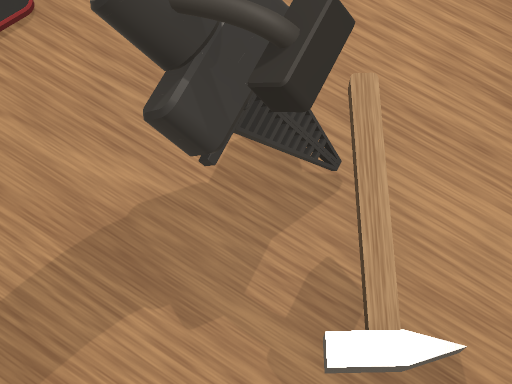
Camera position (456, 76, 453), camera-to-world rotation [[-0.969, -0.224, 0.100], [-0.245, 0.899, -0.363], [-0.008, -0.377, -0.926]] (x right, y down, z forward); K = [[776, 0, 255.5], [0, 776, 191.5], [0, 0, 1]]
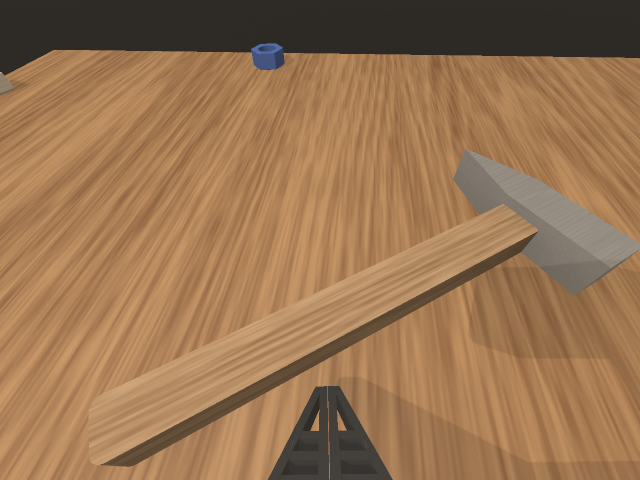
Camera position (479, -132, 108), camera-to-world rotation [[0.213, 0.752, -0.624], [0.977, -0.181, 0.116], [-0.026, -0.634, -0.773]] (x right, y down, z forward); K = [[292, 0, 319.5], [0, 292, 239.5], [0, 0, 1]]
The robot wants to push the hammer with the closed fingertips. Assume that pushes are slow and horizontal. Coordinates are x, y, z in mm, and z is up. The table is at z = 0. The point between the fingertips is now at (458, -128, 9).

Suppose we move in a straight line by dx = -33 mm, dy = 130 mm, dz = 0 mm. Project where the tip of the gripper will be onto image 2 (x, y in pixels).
(603, 237)

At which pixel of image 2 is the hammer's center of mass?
(516, 229)

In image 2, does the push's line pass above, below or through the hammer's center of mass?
Below it

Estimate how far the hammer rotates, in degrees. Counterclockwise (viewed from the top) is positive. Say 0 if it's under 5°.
37

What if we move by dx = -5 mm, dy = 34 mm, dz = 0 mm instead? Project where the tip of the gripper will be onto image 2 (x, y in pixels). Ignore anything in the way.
(423, 351)

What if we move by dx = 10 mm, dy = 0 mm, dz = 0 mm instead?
(335, 431)

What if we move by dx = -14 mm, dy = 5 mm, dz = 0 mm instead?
(332, 344)

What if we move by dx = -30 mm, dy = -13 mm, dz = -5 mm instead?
(277, 318)

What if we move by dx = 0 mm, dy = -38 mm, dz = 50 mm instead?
(95, 379)

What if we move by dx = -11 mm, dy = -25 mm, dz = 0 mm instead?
(242, 375)
